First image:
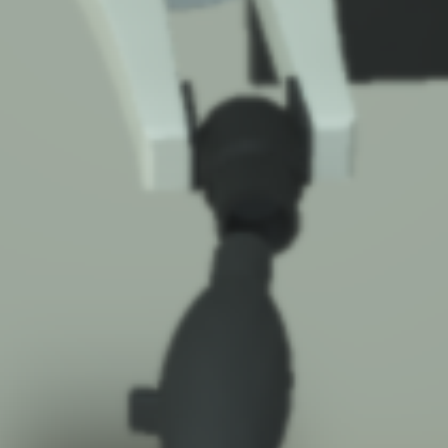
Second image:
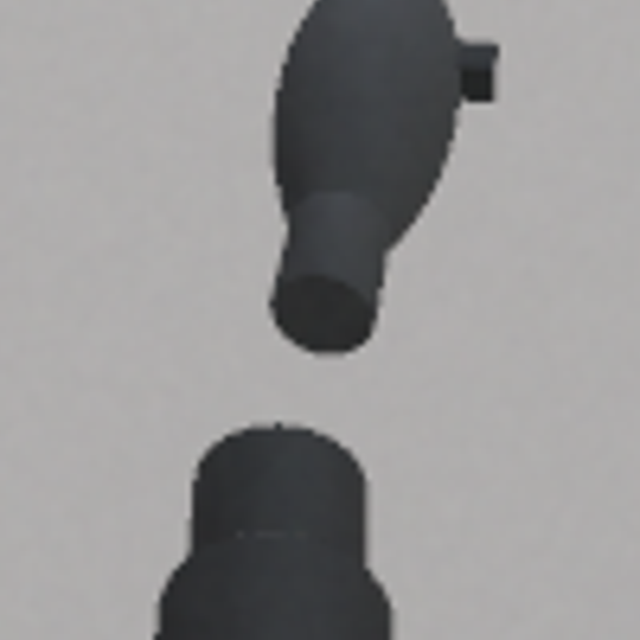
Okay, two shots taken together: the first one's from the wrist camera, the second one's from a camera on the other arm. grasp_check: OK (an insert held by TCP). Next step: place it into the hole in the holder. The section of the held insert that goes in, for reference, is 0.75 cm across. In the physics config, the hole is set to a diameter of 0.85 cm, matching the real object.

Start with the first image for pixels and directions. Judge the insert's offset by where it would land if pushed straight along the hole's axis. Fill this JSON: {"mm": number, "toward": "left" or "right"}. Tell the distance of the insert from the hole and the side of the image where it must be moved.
{"mm": 2, "toward": "right"}
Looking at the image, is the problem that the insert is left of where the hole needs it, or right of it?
It's left of it.
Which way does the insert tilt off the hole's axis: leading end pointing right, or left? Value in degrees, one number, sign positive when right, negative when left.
8
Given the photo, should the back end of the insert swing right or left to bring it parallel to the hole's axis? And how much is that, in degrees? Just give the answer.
right, 8°
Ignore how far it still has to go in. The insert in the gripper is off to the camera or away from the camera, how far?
To the camera, 4 mm.
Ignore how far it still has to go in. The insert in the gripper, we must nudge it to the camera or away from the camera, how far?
Away from the camera, 4 mm.
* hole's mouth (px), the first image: (258, 224)
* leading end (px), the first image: (243, 256)
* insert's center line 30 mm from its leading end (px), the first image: (221, 423)
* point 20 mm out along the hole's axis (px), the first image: (269, 318)
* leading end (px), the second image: (322, 316)
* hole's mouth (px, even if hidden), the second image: (280, 489)
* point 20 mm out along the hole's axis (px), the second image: (289, 273)
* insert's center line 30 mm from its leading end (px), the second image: (377, 53)
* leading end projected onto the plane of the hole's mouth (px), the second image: (319, 451)
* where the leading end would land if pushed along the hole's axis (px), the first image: (238, 202)
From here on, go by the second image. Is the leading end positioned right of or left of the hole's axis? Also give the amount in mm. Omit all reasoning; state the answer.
right, 2 mm
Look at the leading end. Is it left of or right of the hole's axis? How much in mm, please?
right, 2 mm
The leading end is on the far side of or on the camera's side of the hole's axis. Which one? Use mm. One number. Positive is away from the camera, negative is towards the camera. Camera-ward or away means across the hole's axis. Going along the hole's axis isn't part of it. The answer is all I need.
-3
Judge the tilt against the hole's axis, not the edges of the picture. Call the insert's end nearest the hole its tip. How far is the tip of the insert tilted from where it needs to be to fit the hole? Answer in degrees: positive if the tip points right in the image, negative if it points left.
-8°
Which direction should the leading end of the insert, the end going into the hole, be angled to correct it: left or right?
right
